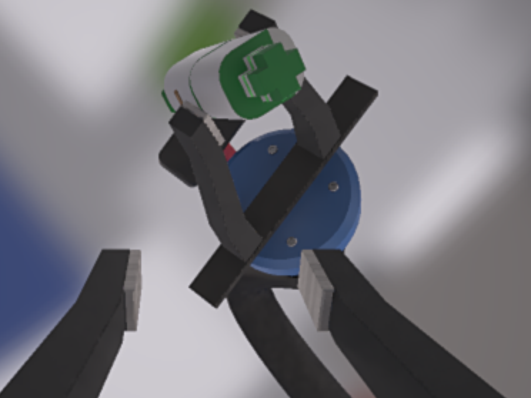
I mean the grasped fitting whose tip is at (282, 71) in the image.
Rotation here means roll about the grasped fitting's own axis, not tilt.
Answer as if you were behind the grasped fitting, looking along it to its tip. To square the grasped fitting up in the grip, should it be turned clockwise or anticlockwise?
Clockwise
